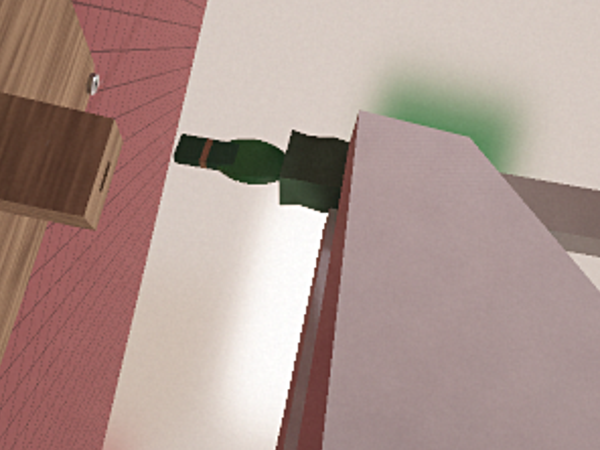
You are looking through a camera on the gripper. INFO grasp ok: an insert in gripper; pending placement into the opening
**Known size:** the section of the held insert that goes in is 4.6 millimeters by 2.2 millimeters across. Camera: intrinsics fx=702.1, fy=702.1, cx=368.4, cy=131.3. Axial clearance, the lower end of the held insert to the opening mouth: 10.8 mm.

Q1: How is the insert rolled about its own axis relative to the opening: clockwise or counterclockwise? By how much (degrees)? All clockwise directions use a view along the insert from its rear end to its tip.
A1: Can't tell exactly from this view: probably between 46° clockwise and 13° clockwise. I'd look again from closer, or from another side.
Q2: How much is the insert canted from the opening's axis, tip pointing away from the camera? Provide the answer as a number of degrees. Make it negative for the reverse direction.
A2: 10
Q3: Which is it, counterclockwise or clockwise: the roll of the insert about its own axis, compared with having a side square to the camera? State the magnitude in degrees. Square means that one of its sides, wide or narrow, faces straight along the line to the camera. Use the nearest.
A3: Hard to tell from this view: probably between 44° clockwise and 11° clockwise. I'd look again from closer, or from another side.
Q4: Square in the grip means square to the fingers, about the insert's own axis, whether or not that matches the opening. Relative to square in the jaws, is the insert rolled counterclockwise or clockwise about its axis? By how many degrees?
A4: Can't tell exactly from this view: somewhere between 8° counterclockwise and 41° counterclockwise. I'd look again from closer, or from another side.
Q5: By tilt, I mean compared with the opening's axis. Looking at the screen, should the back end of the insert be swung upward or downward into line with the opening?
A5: downward
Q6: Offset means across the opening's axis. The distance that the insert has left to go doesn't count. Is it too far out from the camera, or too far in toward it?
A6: Too far in toward the camera, 7.4 mm.
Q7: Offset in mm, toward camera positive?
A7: 7.4 mm
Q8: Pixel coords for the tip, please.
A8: x=178, y=148
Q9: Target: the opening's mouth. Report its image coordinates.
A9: x=105, y=176
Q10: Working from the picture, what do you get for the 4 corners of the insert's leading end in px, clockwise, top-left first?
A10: x=181, y=132, x=183, y=140, x=174, y=163, x=172, y=155
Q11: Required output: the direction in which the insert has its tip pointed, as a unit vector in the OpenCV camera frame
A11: [-0.98, -0.18, 0.01]
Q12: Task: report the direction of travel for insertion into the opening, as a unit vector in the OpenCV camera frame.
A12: [-0.96, -0.23, -0.16]
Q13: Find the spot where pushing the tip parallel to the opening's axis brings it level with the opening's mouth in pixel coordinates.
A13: x=107, y=132
